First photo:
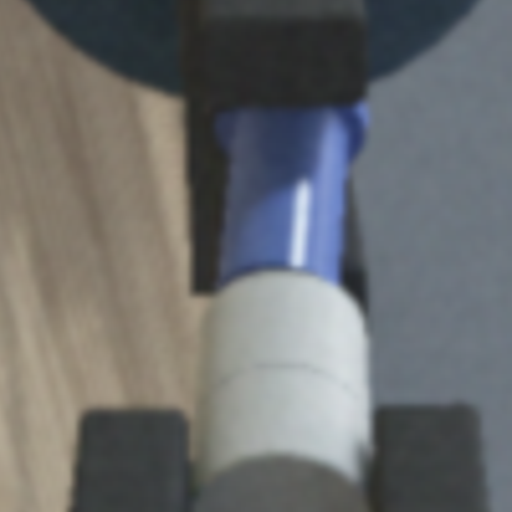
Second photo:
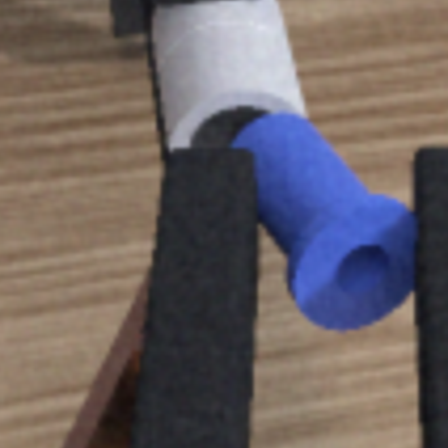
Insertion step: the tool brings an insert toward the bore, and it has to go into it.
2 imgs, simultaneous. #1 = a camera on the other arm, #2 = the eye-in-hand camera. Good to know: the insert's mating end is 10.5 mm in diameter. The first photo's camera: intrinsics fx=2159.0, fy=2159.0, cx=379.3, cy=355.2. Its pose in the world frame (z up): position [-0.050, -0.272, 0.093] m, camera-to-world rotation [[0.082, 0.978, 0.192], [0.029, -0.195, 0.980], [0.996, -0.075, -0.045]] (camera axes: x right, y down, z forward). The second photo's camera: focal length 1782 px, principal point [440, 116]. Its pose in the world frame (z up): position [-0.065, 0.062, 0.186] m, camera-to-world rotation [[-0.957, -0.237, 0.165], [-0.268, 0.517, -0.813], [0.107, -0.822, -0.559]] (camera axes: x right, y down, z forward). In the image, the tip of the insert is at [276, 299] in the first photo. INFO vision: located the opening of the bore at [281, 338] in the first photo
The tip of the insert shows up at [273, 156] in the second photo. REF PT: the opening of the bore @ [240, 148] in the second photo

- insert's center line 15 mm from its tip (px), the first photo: [288, 170]
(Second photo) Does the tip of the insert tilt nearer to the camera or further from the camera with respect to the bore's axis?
further
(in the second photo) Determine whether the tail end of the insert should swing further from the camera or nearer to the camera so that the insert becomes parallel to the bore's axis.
further
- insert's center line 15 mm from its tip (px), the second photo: [332, 231]
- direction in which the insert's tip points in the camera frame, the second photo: [-0.46, -0.48, 0.75]
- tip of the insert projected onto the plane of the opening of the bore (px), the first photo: [276, 310]
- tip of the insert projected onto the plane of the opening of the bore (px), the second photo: [271, 147]
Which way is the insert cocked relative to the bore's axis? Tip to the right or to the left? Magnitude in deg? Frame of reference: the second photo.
16.1° left
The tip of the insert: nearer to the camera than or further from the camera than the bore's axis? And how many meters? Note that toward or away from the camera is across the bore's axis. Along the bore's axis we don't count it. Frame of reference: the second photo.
0.0007 m further
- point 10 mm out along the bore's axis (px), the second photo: [252, 207]
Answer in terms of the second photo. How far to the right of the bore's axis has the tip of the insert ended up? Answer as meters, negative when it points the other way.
0.0031
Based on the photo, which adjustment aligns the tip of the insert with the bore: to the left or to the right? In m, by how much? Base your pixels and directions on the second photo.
0.0031 m left
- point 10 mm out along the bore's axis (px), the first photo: [281, 272]
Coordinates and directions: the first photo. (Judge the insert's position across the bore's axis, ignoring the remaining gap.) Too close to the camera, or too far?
Too close.
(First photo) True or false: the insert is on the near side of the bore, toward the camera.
True
